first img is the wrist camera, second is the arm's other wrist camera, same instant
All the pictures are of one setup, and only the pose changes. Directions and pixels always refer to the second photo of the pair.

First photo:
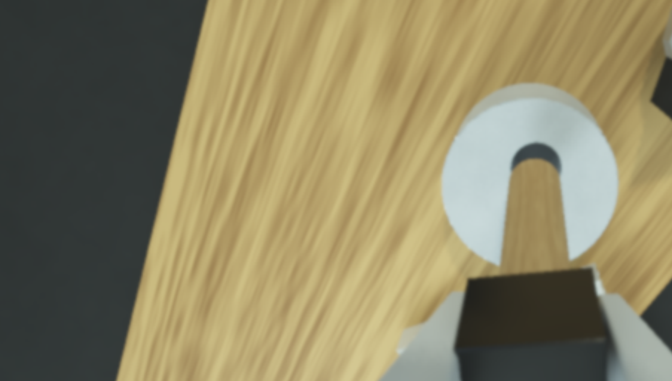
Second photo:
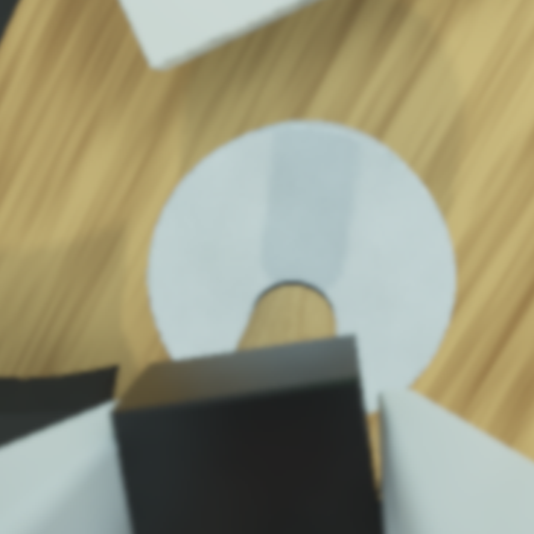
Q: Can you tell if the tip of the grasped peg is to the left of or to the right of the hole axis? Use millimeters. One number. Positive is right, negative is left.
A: 1
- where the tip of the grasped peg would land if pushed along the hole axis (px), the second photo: [295, 315]
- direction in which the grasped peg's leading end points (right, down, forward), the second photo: [-0.02, -0.18, 0.98]
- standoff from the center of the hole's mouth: 13 mm

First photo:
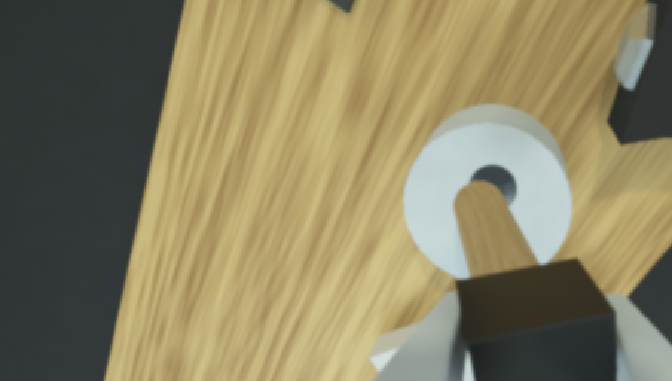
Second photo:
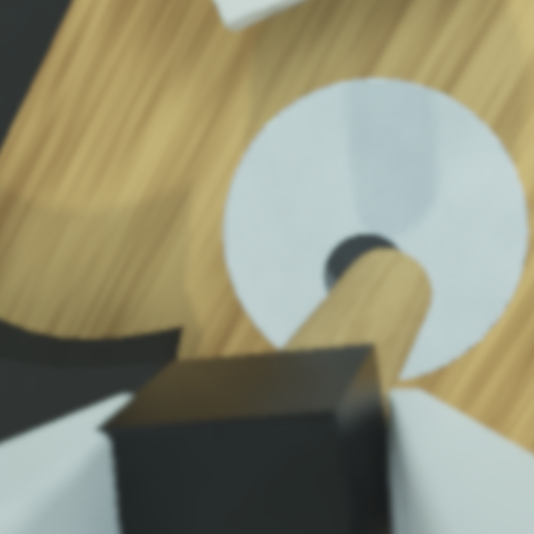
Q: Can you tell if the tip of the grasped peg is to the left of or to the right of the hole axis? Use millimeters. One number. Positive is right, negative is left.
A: 4
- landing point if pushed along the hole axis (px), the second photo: [384, 277]
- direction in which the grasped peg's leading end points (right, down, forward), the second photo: [0.19, -0.27, 0.95]
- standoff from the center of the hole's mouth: 19 mm
